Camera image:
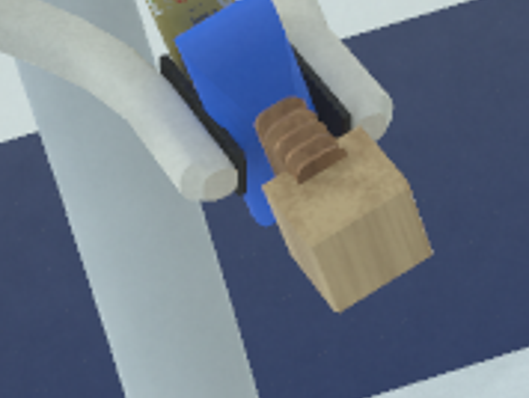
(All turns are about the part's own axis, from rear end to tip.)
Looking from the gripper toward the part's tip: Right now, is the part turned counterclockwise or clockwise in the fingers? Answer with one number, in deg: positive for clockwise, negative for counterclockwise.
16
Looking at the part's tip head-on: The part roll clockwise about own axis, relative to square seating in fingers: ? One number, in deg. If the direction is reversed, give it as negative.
-16
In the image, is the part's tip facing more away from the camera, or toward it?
Toward
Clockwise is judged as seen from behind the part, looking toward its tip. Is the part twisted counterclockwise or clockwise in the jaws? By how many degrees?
16 degrees clockwise
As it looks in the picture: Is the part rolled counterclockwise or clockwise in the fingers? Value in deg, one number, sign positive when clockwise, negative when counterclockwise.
-16
